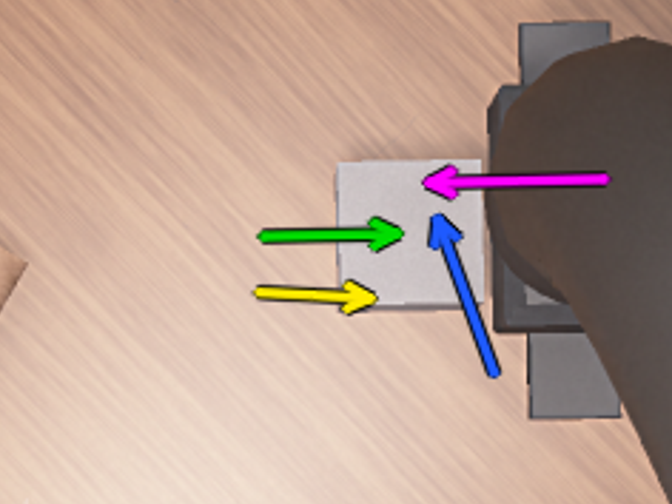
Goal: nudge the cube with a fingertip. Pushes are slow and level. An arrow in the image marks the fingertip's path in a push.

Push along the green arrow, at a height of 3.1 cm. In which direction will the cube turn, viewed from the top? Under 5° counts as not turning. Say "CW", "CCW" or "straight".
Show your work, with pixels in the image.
The push goes from (263, 236) to (396, 233).
In the image, it goes mostly right.
The center of mass is at (407, 237). Projected to the push's height, it's at (410, 233).
The push's line passes through the center of mass.
Pushing right, through the center of mass, slides it with almost no turn.
Answer: straight
